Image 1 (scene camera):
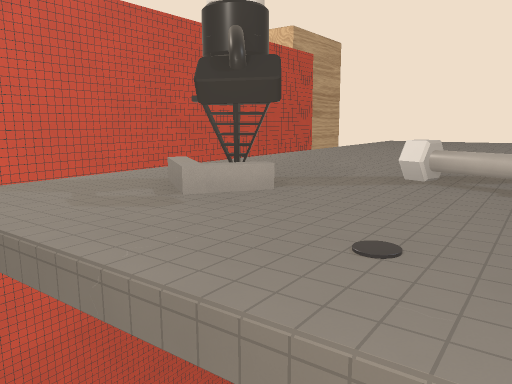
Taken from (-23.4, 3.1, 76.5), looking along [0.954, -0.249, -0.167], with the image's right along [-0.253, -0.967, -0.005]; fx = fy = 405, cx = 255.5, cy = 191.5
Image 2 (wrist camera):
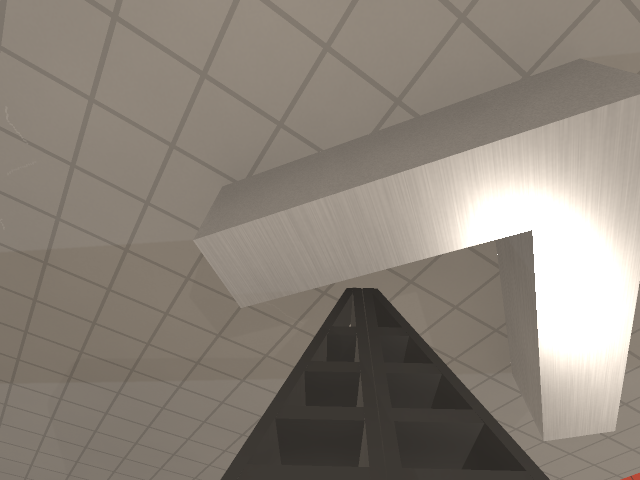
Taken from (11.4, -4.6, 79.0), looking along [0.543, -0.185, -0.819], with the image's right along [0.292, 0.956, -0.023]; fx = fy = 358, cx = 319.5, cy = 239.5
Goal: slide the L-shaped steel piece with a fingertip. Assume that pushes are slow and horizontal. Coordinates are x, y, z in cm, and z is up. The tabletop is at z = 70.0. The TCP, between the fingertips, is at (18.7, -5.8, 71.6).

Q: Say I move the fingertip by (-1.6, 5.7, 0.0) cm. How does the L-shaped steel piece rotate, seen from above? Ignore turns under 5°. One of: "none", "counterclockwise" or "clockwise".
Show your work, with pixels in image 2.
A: The push goes from (360, 303) to (585, 208).
In image 2, it goes mostly right.
The center of mass is at (489, 262). Projected to the push's height, it's at (493, 269).
The push's line passes above the center of mass.
Pushing right, above the center of mass, turns it clockwise.
Answer: clockwise
